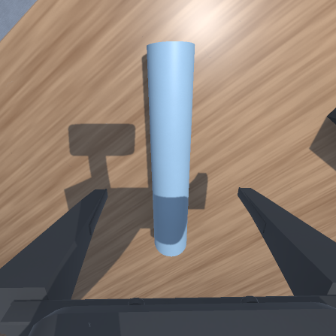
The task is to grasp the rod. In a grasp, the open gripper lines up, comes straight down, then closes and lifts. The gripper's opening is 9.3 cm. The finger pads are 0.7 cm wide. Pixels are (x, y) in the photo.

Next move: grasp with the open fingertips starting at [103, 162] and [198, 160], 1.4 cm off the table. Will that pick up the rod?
Yes
